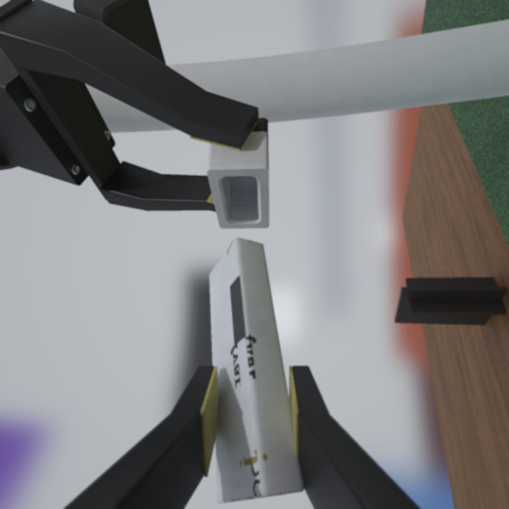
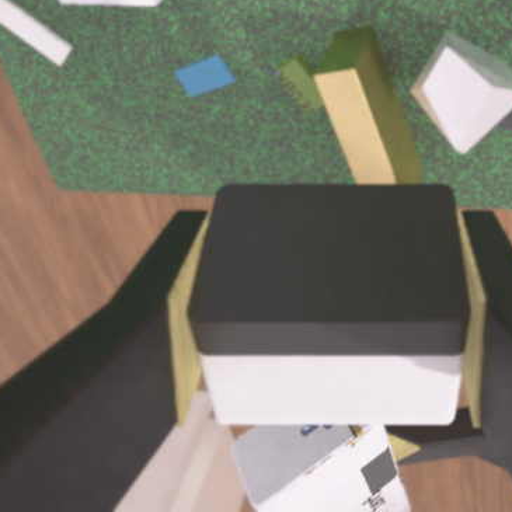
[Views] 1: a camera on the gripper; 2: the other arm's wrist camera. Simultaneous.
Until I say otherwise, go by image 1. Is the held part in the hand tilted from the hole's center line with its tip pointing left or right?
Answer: Left

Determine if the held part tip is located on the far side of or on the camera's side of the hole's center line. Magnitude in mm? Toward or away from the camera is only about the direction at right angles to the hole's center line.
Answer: Far side, 6.0 mm

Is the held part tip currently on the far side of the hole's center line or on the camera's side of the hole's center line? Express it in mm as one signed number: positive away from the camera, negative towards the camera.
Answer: 6.0

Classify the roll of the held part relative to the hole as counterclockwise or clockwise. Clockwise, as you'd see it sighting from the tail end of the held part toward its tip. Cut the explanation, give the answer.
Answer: Clockwise

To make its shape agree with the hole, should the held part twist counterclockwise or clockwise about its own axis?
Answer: Counterclockwise

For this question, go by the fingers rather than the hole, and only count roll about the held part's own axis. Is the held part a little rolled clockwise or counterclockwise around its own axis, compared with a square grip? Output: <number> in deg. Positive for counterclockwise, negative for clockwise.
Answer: -30

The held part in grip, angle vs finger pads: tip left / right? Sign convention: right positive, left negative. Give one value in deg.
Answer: -7
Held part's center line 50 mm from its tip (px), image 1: [249, 410]
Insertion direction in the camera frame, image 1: [0.00, -0.87, 0.49]
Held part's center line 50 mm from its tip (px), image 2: [347, 502]
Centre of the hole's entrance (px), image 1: [241, 202]
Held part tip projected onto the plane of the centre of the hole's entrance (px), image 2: [297, 364]
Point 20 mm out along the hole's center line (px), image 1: [239, 248]
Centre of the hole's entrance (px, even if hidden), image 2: [337, 350]
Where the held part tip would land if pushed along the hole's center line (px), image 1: [237, 212]
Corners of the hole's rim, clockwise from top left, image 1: [220, 178], [256, 178], [258, 222], [228, 222]
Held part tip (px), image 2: [305, 430]
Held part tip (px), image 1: [235, 260]

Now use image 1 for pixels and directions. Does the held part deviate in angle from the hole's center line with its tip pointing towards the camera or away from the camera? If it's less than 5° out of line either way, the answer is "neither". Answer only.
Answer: Away

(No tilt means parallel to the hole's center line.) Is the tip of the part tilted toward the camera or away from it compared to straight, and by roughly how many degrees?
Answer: Away from the camera, 8°
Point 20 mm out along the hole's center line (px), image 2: [340, 413]
